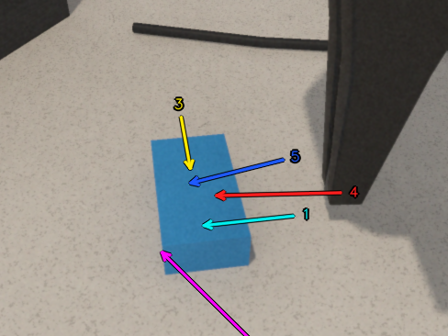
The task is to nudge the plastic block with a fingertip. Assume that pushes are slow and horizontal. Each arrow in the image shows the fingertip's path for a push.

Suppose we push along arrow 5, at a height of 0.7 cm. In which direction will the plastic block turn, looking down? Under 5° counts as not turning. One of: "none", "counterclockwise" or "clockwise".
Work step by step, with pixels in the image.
The push goes from (283, 159) to (190, 183).
In the image, it goes mostly left.
The center of mass is at (196, 199).
The push's line passes above the center of mass.
Pushing left, above the center of mass, turns it counterclockwise.
Answer: counterclockwise
